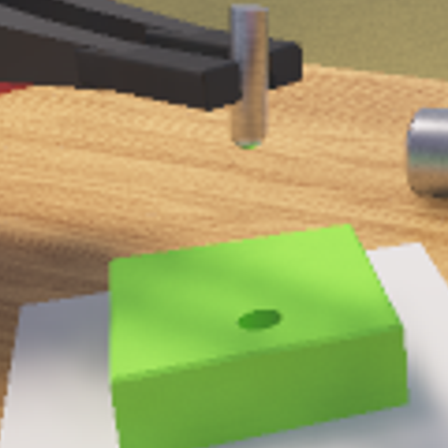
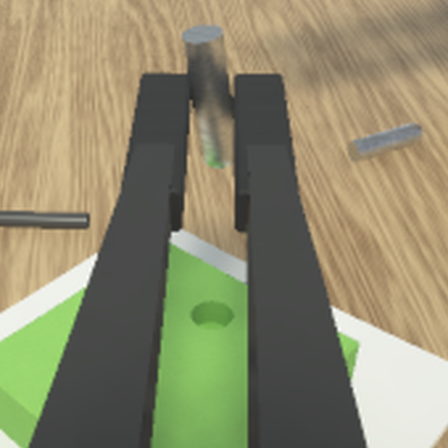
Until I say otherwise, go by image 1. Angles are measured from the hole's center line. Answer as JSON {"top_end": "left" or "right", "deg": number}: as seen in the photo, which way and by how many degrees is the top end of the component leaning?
{"top_end": "right", "deg": 5.6}
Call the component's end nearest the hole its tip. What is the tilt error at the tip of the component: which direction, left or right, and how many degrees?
Left, 5.6°
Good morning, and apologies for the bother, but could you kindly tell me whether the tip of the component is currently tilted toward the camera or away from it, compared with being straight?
Toward
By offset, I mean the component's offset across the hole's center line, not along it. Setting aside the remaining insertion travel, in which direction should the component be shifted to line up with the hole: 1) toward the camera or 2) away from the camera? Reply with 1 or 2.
2
